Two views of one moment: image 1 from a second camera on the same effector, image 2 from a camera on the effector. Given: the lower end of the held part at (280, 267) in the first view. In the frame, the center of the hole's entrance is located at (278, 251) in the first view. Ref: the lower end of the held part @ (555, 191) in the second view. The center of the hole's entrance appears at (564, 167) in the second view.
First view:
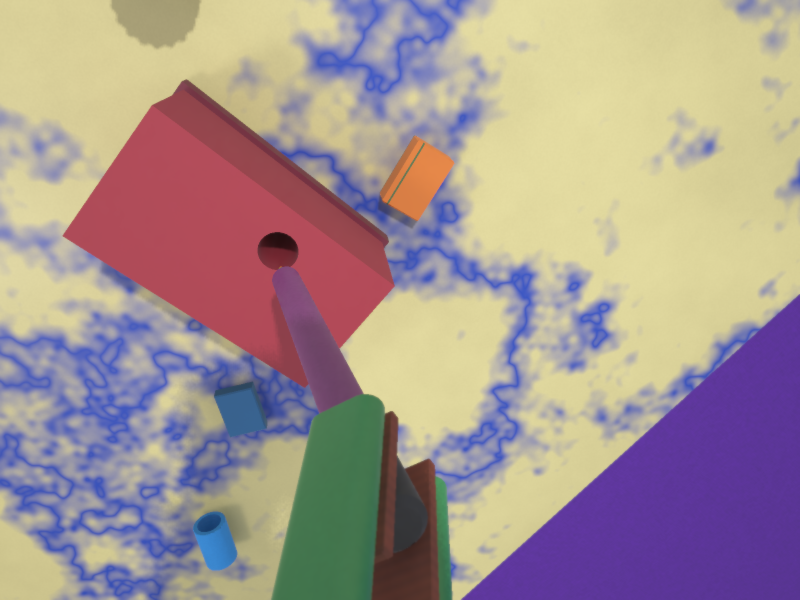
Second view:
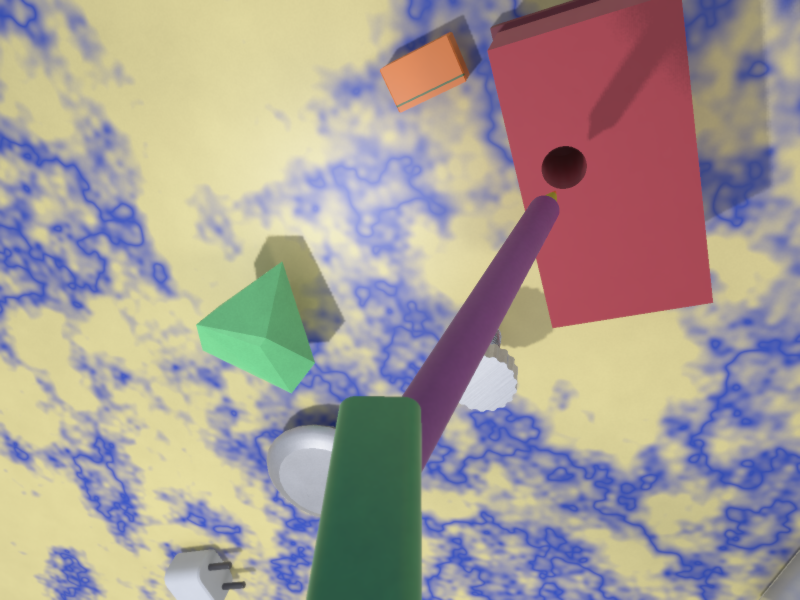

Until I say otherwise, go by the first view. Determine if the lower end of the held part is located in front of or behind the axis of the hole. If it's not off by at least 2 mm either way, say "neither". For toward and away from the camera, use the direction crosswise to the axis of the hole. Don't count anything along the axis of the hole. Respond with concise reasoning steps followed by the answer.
The first view: leading end at (280, 267), hole at (278, 251)
The second view: leading end at (555, 191), hole at (564, 167)
Let g be the gap along the axis, d the offset away from the first view's camera, and s the offset to the right in the first view
s ≈ 1.7 mm
In the first view it looks 4.7 mm out along the axis: 0.34 g + 0.94 d - 0.01 s = 4.7
In the second view it looks 6.1 mm out along the axis: 0.29 g - 0.51 d - 0.81 s = 6.1
Solving: g = 21.2 mm, d = -2.6 mm
Answer: in front
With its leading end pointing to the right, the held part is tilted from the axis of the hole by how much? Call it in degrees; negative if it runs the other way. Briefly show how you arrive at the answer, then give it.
Leading end at (280, 267)
50 mm back along its center line: (304, 320)
If it were straight, that would be at (268, 347)
The difference has a component of 30.8 px to the right
At about 4.49 px/mm, that's 30.8 / 4.49 = 6.9 mm
Its tail end leans asin(6.9 / 50) = 8° that way, so its leading end points to the left
Answer: -8
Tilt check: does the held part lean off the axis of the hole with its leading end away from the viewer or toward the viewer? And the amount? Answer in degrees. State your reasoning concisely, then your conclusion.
Leading end at (280, 267)
50 mm back along its center line: (304, 320)
If it were straight, that would be at (268, 347)
The difference has a component of 29.8 px toward the viewer
At about 3.95 px/mm, that's 29.8 / 3.95 = 7.5 mm
Its tail end leans asin(7.5 / 50) = 9° that way, so its leading end points away from the viewer
Answer: 9 degrees away
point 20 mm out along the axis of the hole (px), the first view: (274, 273)
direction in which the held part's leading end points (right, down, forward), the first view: [-0.28, -0.29, 0.92]
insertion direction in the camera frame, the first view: [-0.12, -0.41, 0.91]
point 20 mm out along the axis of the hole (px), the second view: (566, 189)
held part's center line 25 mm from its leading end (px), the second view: (535, 224)
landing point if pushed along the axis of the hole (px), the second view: (553, 169)
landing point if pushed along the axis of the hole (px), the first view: (284, 244)
